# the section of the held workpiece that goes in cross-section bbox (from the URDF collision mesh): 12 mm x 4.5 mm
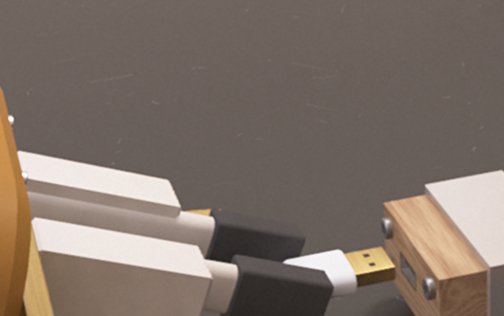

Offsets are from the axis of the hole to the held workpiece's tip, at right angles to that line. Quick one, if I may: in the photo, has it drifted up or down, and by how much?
Up, 3.4 mm

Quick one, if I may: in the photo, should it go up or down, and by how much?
Down, 3.4 mm

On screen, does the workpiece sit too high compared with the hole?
Yes

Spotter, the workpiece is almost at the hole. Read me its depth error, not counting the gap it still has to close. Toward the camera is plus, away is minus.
+2.0 mm

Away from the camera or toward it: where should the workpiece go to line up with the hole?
Away from it
